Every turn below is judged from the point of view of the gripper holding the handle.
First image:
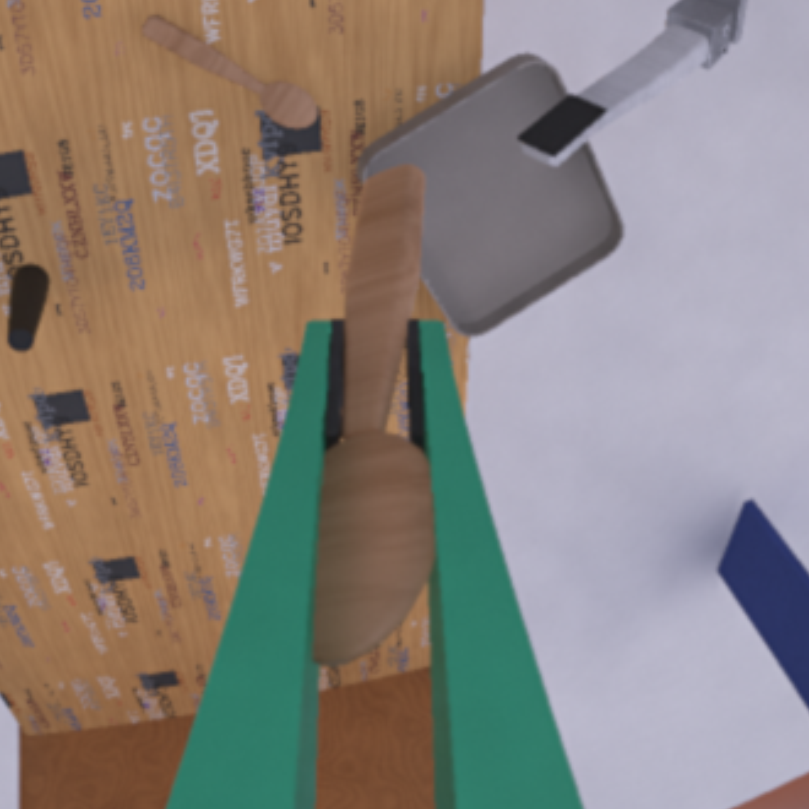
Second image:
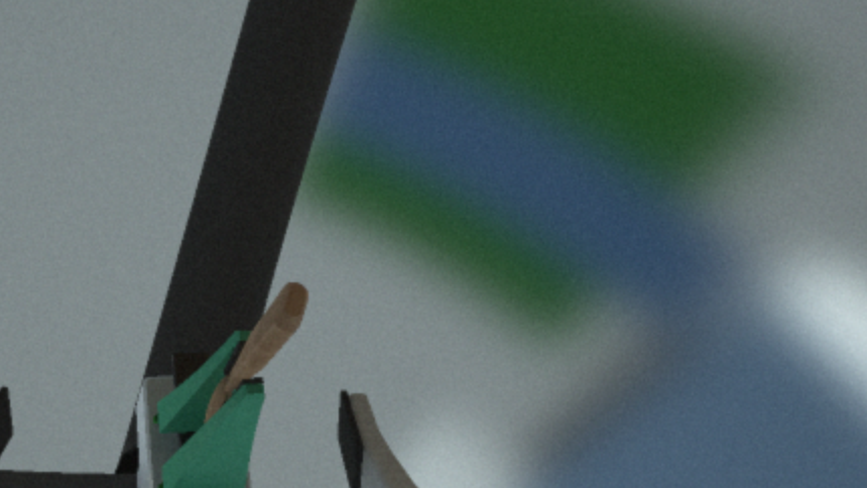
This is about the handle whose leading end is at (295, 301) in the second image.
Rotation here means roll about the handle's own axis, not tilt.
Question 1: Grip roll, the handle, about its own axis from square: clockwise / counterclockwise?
Counterclockwise

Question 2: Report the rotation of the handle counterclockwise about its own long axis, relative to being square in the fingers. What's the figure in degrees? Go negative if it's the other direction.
24

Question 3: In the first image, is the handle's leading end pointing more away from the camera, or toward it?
Away
